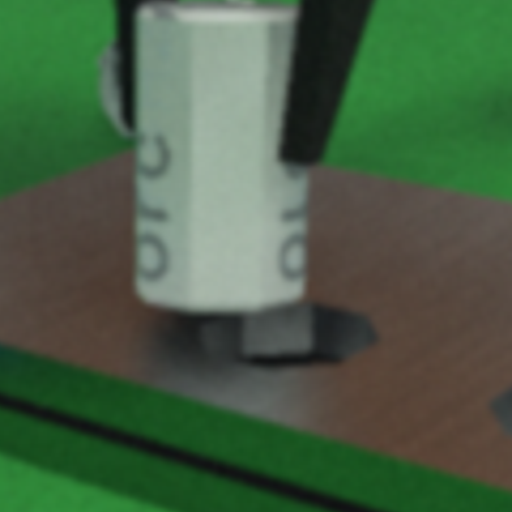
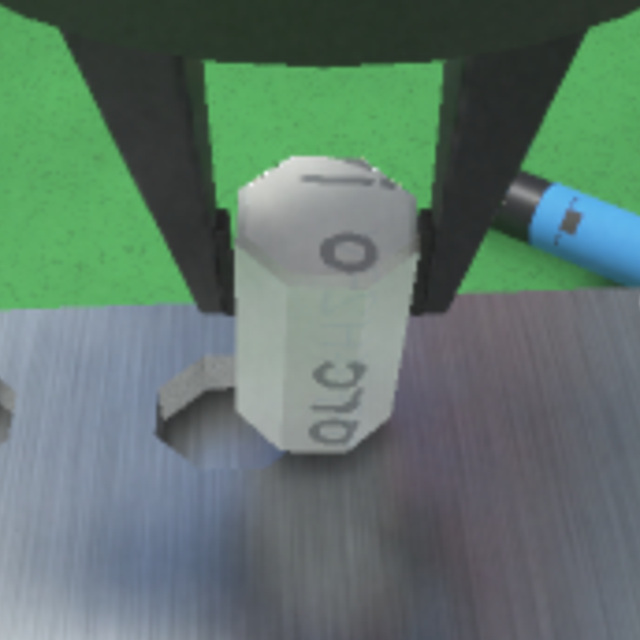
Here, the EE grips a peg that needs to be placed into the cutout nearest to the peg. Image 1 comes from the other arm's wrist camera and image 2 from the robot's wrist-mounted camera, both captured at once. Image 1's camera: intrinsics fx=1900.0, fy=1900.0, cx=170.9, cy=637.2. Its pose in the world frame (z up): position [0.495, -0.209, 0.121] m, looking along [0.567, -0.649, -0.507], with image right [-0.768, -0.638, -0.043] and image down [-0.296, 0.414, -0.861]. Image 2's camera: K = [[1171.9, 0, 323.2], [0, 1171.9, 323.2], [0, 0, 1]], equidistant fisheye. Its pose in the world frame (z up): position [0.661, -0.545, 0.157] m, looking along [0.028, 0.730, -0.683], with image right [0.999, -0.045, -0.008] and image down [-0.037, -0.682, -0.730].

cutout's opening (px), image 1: (289, 333)
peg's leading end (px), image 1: (218, 295)
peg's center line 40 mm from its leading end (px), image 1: (224, 10)
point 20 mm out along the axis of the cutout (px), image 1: (287, 198)
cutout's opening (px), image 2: (233, 409)
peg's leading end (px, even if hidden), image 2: (313, 392)
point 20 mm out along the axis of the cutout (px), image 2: (225, 317)
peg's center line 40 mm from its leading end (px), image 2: (327, 216)
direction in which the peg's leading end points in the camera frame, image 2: [-0.05, 0.62, 0.78]
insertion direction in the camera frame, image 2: [0.01, 0.73, 0.68]
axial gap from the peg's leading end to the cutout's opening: 3 mm
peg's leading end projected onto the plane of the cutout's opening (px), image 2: (314, 406)
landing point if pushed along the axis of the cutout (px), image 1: (219, 316)
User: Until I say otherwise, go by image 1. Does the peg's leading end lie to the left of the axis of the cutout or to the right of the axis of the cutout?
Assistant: left
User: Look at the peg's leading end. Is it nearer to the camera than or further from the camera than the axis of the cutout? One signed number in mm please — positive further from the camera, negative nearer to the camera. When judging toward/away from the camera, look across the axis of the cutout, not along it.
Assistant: 8
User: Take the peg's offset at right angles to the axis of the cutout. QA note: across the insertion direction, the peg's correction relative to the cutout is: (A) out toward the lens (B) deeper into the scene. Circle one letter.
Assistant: A
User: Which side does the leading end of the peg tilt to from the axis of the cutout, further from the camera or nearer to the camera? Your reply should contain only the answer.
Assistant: nearer
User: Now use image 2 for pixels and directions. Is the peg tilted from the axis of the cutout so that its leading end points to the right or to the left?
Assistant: left
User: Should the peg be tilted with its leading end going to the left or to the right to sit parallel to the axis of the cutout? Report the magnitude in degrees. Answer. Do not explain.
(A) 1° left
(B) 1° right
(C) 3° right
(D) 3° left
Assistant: C
